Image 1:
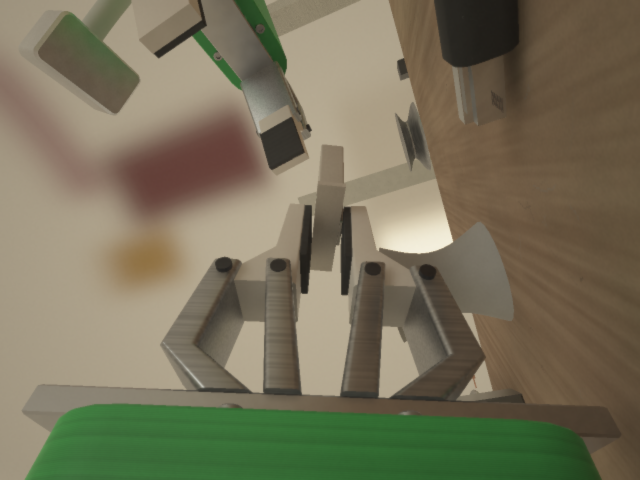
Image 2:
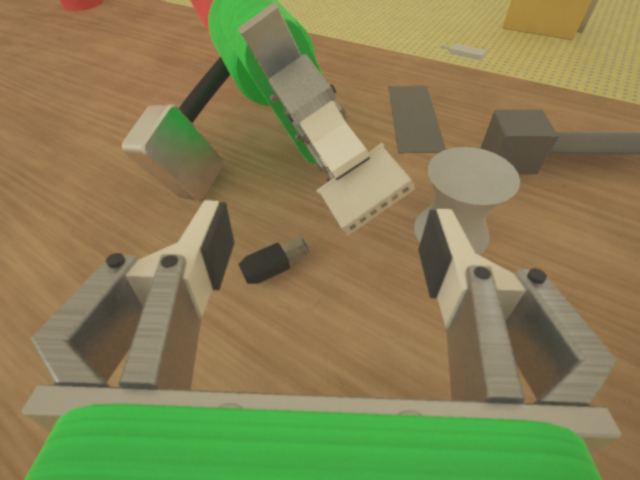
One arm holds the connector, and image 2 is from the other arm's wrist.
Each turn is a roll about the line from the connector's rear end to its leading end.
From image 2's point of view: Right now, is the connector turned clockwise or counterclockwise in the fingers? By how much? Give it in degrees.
counterclockwise, 4°
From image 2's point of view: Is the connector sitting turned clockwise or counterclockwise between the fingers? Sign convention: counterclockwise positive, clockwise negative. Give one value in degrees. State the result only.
+4
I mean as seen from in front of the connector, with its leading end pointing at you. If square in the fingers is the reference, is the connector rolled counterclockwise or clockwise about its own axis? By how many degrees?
counterclockwise, 4°
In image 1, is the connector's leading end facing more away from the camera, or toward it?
away
